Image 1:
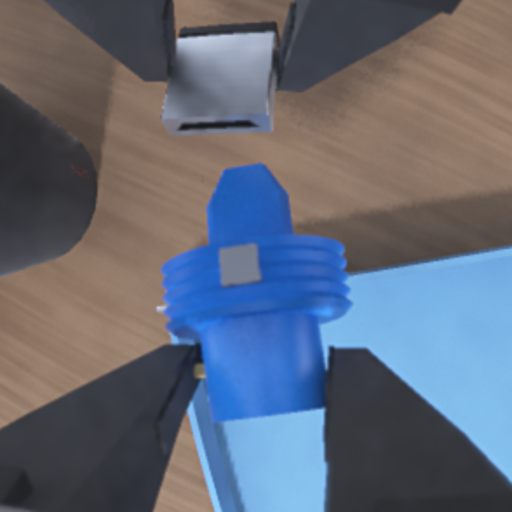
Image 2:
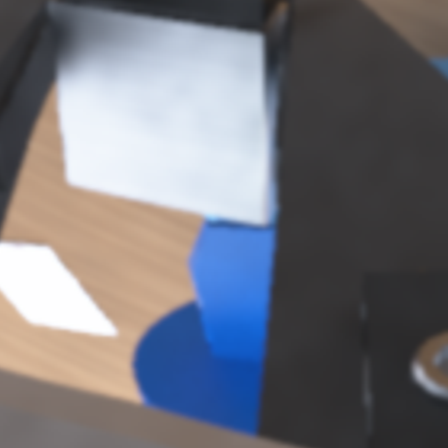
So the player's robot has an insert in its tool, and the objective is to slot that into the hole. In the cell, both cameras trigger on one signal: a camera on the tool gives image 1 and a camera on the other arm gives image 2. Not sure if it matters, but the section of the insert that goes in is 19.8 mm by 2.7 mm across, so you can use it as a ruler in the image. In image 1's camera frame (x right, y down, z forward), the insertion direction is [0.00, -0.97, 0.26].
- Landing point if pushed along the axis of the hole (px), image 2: (239, 171)
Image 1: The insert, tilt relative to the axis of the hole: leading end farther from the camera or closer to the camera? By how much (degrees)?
3 deg farther
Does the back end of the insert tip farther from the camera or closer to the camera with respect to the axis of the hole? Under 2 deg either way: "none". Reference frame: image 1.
Closer
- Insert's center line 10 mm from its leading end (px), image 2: (253, 283)
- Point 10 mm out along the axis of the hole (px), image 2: (180, 247)
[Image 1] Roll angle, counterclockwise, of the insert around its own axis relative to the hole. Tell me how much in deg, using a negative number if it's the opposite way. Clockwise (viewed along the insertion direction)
0
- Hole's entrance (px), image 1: (216, 125)
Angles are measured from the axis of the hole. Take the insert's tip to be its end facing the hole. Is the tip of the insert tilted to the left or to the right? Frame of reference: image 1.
The tip is tilted to the left.
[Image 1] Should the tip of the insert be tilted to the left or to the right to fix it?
The tip should be tilted to the right.
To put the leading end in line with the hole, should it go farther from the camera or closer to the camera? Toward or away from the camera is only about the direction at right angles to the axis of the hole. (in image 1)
Closer
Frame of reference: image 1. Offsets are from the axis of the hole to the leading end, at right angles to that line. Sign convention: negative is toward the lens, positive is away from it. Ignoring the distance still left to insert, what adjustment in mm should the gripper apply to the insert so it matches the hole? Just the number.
-4
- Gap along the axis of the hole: 9 mm
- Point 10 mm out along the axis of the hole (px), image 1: (211, 162)
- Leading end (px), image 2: (240, 225)
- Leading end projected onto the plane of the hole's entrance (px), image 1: (246, 135)
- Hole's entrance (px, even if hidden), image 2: (175, 185)
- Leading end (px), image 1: (243, 167)
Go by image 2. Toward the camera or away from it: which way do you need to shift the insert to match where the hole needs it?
Toward
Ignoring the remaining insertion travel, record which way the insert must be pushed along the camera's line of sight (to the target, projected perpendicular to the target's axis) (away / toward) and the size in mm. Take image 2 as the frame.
Toward, 3 mm
